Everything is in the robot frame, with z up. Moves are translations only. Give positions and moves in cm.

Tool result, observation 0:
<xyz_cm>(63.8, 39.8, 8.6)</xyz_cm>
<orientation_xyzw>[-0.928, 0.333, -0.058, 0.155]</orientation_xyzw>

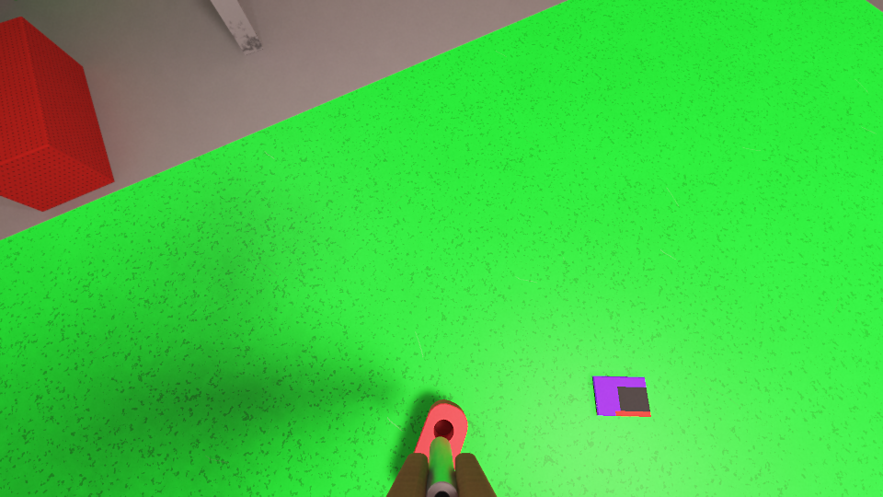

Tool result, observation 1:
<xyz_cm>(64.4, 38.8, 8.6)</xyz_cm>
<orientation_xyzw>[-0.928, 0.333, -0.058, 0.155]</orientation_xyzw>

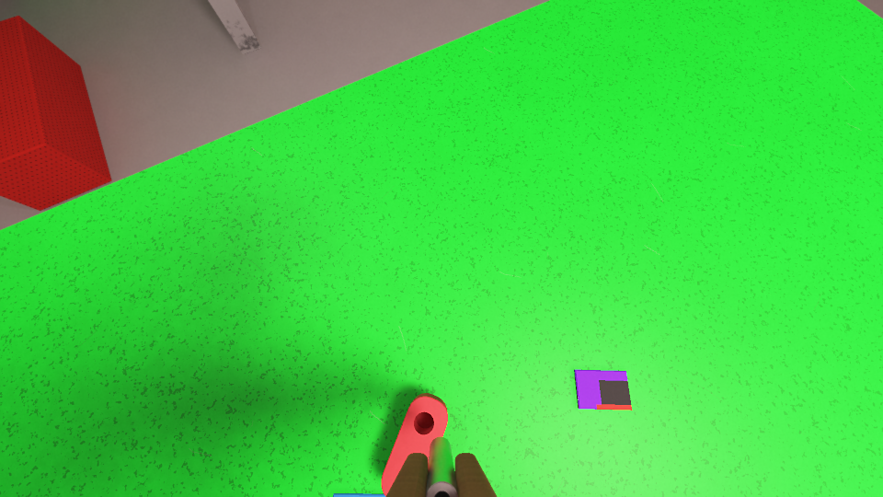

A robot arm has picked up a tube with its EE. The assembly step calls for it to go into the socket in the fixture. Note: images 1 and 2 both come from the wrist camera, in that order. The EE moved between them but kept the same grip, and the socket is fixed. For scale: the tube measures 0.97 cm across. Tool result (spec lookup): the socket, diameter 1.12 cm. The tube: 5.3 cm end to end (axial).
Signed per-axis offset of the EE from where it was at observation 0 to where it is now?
(0.6, -1.0, 0.0)
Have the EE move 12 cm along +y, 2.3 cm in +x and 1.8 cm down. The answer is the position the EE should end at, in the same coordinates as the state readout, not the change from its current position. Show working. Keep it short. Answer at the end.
Now at (64.4, 38.8, 8.6)
Move by (2.3, 12.0, -1.8)
x: 64.4 + 2.3 = 66.7
y: 38.8 + 12.0 = 50.8
z: 8.6 - 1.8 = 6.8
=> (66.7, 50.8, 6.8)
